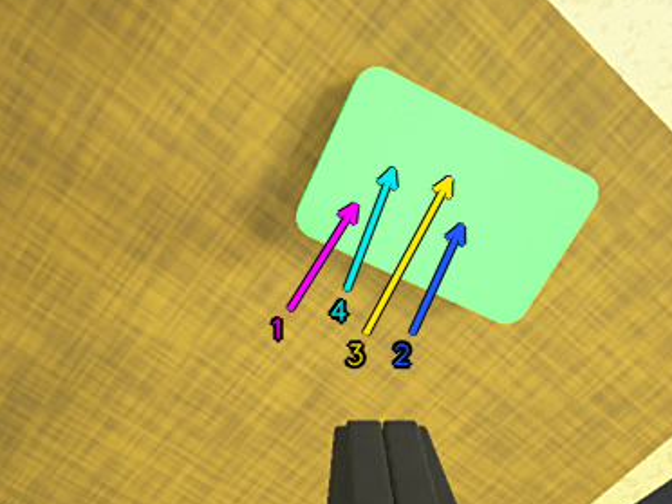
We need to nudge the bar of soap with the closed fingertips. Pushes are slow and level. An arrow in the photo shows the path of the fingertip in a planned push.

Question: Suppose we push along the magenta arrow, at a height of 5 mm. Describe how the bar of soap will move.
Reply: It slides, and turns clockwise by about 20° (seen from above).
